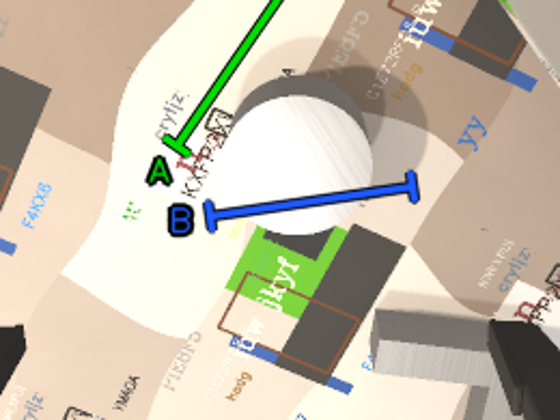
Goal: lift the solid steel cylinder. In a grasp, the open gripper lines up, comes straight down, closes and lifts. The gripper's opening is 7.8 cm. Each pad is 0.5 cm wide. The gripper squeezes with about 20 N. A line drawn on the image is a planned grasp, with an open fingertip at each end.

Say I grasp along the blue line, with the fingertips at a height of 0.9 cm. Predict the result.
It slips out as the fingers close.
